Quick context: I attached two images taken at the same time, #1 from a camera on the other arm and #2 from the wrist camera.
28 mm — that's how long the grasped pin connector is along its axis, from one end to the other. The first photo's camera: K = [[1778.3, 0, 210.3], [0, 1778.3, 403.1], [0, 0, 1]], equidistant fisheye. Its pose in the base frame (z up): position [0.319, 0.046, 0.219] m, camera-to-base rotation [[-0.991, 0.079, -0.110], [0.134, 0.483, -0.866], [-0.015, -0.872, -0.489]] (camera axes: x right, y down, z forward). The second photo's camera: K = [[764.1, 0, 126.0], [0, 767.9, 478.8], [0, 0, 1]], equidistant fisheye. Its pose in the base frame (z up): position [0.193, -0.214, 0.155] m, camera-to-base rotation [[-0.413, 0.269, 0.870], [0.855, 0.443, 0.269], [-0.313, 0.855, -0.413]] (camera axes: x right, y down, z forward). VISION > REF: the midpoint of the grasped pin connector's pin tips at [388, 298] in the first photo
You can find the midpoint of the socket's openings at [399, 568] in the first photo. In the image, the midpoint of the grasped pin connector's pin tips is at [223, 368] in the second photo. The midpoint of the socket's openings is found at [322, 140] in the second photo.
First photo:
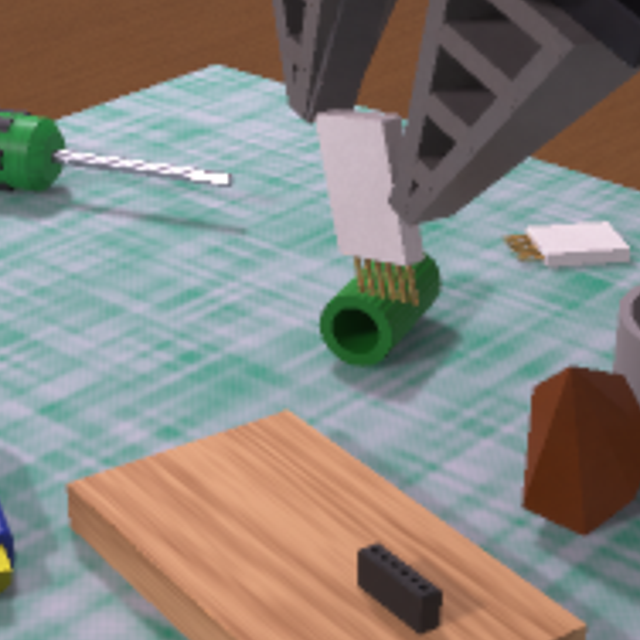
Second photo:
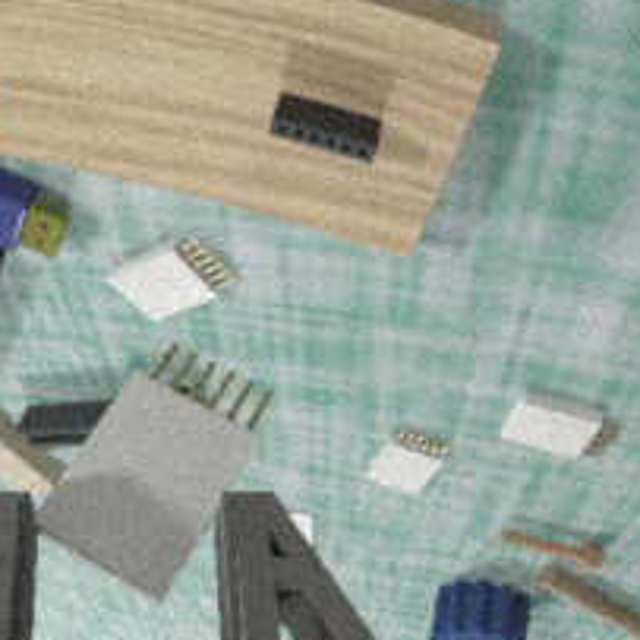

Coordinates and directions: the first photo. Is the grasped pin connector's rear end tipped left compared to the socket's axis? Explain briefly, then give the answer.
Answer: Tip at [388, 298]
20 mm back along its center line: [366, 168]
If it were straight, that would be at [392, 173]
The difference has a component of 26.6 px left
At about 6.89 px/mm, that's 26.6 / 6.89 = 3.9 mm
Its rear end leans asin(3.9 / 20) = 11° that way, so its tip points right
=> yes
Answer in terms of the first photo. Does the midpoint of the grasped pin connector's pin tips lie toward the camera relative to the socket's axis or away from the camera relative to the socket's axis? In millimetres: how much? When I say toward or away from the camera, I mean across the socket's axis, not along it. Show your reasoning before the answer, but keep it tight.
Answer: The first photo: tip at [388, 298], socket at [399, 568]
The second photo: tip at [223, 368], socket at [322, 140]
Let g be the gap along the axis, d the offset away from the first photo's camera, and s the offset to the right in the first photo
s ≈ -3.5 mm
In the first photo it looks 40.0 mm out along the axis: 0.82 g + 0.57 d = 40.0
In the second photo it looks 28.7 mm out along the axis: 0.6 g - 0.51 d - 0.62 s = 28.7
Solving: g = 46.7 mm, d = 3.0 mm
=> away, 3.0 mm
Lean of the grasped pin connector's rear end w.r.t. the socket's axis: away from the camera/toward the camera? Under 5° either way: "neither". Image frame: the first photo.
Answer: away
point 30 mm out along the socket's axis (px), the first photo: [407, 405]
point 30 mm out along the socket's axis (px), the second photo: [287, 275]
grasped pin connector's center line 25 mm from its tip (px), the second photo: [110, 541]
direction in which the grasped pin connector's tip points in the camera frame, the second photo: [0.53, -0.79, 0.32]
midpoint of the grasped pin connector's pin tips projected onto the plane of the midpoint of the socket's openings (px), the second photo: [293, 137]
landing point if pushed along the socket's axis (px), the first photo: [378, 557]
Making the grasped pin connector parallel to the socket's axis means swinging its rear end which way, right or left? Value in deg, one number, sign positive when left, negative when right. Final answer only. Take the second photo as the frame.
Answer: -13
